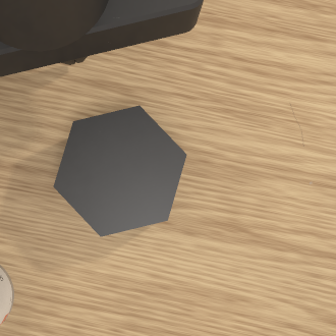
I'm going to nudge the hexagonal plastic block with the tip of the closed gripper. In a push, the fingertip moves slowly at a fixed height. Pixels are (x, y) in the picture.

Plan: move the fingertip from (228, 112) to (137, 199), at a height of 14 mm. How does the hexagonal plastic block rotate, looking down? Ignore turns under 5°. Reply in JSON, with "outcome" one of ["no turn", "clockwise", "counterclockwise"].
{"outcome": "clockwise"}
